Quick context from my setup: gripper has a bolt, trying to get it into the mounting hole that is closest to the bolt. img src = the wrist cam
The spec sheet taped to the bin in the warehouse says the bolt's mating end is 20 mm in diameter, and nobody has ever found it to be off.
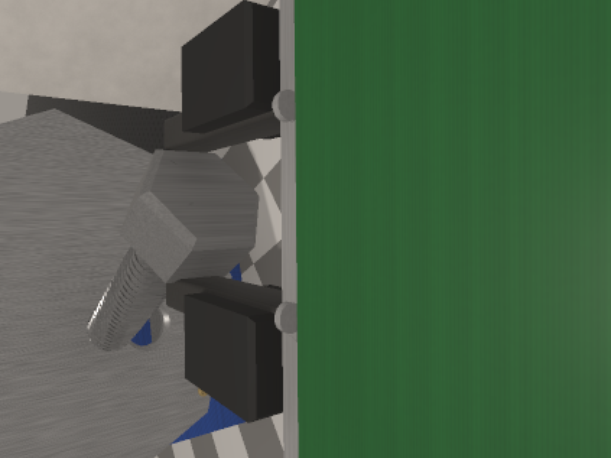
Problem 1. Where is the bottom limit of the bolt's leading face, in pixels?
(110, 351)
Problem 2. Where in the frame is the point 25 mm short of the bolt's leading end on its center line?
(125, 306)
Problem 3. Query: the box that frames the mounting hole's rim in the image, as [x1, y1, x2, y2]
[125, 300, 166, 346]
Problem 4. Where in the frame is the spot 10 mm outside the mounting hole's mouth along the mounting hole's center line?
(155, 322)
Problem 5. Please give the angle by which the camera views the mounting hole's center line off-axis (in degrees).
24°
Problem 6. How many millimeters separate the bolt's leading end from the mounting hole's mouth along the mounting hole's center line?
10 mm
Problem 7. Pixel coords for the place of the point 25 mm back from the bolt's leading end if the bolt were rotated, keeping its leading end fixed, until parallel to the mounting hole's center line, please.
(130, 330)
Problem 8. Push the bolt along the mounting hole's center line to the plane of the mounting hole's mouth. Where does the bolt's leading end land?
(102, 329)
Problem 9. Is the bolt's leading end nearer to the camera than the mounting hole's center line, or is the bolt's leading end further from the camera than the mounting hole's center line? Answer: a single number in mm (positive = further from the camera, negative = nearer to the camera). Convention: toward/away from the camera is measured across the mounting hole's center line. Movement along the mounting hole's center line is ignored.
-22
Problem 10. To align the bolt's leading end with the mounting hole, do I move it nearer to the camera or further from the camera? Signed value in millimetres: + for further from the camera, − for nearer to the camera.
+22
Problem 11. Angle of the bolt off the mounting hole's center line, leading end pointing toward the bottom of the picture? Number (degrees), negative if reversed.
+21
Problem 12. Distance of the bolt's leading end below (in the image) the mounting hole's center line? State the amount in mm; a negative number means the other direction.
+3
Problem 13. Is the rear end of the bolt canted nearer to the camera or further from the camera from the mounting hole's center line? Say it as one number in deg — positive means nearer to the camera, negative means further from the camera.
+3
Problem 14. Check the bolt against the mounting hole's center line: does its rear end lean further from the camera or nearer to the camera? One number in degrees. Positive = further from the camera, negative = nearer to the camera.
-3
